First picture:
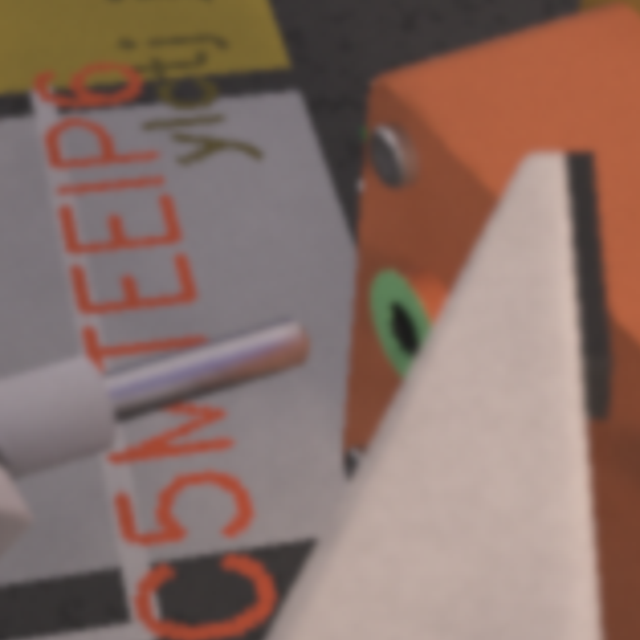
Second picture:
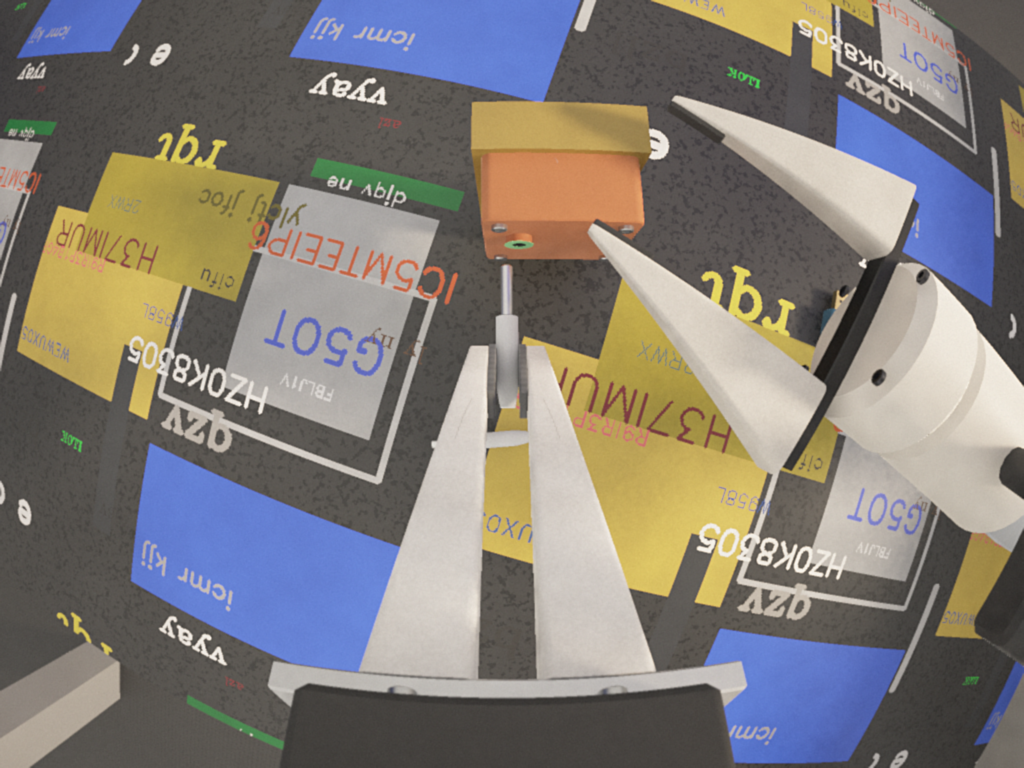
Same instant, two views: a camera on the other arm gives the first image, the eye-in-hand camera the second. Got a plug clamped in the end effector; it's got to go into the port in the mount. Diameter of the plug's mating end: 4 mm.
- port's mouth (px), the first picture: [404, 329]
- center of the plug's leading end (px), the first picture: [300, 340]
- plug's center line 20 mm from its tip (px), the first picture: [69, 410]
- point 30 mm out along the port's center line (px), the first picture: [54, 463]
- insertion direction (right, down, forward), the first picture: [0.84, -0.29, 0.46]
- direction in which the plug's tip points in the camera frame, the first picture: [0.83, -0.23, 0.51]
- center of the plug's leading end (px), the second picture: [506, 265]
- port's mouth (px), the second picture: [519, 244]
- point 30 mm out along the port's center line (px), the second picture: [520, 333]
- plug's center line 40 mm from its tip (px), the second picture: [507, 384]
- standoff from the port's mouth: 6.8 mm
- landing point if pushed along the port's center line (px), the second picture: [506, 246]
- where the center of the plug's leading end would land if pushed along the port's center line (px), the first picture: [374, 312]
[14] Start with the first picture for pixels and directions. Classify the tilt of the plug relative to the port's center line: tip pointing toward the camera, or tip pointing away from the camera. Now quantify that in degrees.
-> away, 4°
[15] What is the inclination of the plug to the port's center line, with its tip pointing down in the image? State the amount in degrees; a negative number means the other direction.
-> +3
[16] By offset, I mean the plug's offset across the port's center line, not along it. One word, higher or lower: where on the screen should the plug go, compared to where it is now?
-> lower
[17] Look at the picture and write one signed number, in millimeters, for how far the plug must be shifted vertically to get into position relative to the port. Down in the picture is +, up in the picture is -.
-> +2.1 mm
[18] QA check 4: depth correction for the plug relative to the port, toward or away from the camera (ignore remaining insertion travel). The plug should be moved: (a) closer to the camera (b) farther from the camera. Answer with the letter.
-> a
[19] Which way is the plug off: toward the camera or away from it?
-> Away from the camera, 4.2 mm.
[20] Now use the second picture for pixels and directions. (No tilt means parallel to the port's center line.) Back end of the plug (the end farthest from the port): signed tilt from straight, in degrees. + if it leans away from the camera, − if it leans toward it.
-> -5°
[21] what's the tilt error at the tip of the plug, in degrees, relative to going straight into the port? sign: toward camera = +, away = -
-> -5°
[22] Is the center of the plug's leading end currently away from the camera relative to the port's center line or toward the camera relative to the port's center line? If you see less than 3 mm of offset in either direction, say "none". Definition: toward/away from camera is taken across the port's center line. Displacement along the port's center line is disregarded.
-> none
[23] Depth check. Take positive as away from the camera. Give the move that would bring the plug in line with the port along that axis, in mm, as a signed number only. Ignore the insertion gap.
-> -1.7
